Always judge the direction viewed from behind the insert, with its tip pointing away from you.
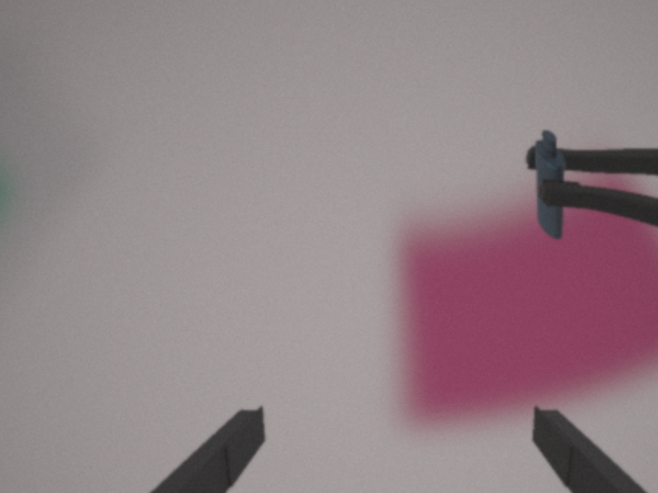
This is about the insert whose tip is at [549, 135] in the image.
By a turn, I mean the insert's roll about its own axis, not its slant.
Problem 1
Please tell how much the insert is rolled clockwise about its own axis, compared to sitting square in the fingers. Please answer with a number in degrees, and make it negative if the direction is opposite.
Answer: 13
